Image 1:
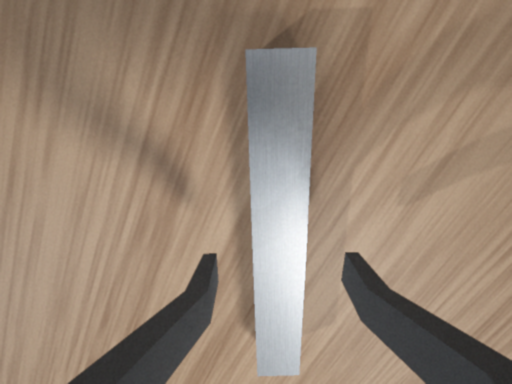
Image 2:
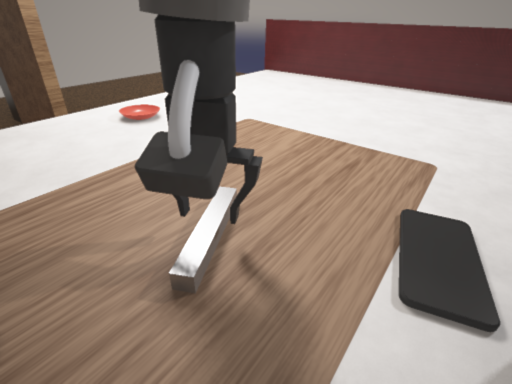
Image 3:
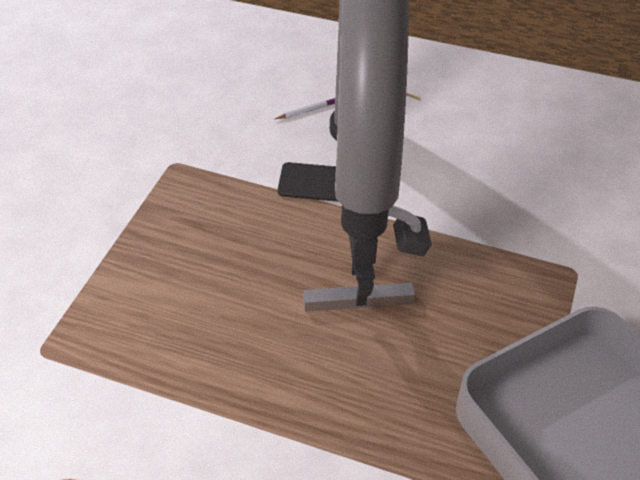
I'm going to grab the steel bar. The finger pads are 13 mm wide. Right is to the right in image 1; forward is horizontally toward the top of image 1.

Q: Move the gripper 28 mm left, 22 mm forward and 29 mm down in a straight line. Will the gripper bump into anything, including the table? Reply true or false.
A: true
